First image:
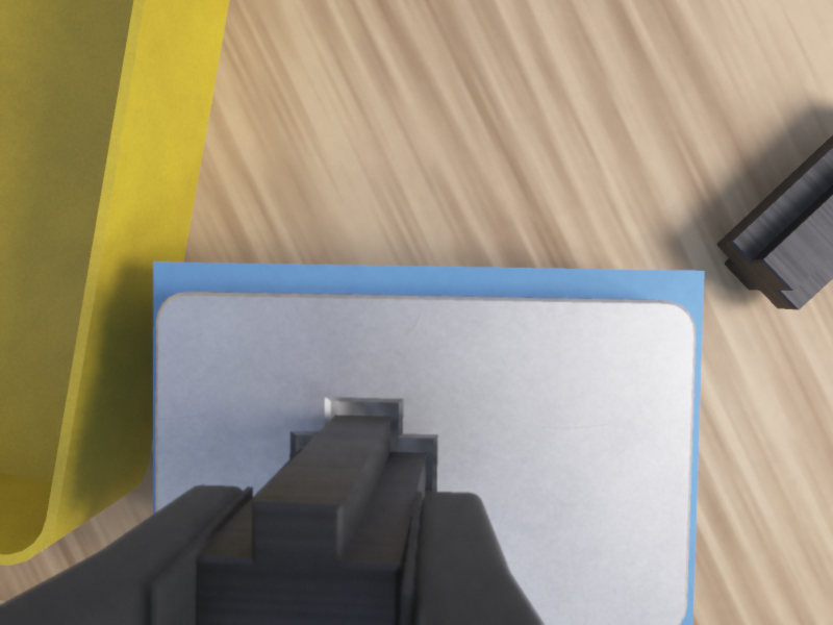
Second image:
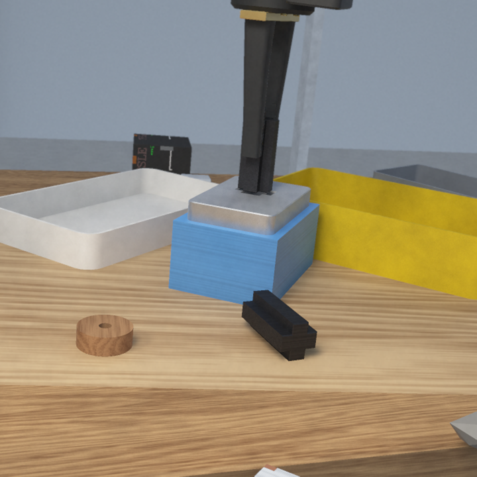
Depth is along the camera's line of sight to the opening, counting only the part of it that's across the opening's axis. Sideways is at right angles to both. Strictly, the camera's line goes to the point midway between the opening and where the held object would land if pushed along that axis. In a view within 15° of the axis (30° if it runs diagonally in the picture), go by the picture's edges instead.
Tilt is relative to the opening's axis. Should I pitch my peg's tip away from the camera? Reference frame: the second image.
Yes.

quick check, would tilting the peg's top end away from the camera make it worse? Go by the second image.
yes

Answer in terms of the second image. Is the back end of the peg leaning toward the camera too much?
No

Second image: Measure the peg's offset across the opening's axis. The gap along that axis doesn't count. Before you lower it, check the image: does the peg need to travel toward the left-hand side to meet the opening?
No

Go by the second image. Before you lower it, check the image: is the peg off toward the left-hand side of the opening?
Yes
